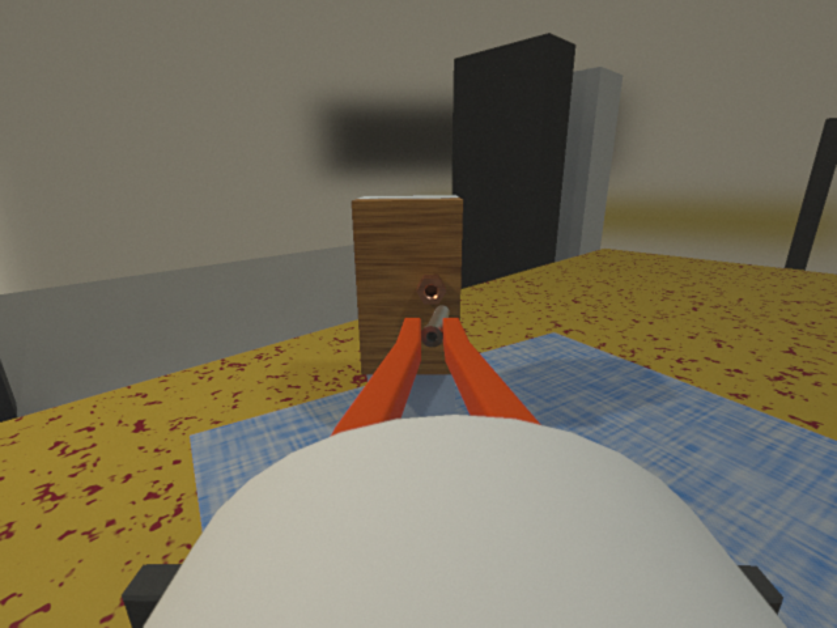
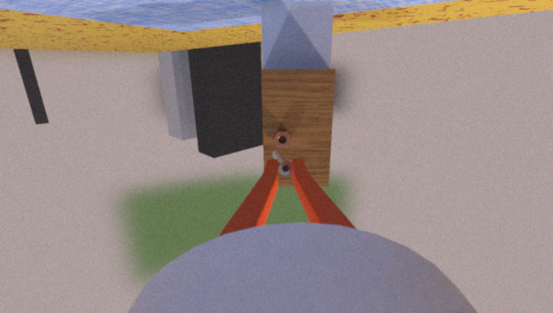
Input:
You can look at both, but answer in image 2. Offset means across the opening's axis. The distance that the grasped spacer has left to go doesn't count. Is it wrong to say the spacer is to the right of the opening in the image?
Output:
Yes
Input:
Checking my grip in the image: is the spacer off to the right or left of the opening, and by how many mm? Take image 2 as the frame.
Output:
Left, 4.5 mm
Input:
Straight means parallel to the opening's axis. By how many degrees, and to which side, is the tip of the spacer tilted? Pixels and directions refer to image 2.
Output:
10° to the left
